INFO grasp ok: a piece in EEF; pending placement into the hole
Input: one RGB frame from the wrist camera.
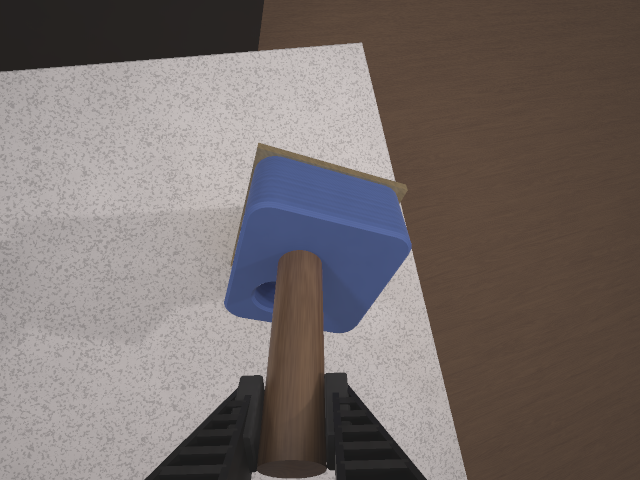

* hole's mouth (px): (277, 298)
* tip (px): (300, 265)
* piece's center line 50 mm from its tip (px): (294, 395)
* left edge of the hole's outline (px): (254, 296)
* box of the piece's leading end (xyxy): [278, 250, 322, 279]
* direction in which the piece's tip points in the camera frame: [-0.01, -0.69, 0.73]
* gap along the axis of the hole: 1.4 mm
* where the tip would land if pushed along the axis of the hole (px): (300, 263)
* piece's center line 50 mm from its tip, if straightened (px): (295, 395)
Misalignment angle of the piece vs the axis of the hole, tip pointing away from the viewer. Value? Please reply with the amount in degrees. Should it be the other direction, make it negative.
0
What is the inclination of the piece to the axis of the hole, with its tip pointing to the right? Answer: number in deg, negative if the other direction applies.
0
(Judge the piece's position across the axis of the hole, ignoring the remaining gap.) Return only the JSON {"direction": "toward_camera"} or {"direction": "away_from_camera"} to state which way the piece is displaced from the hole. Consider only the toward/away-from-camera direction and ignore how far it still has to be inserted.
{"direction": "toward_camera"}
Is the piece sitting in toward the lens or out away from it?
in
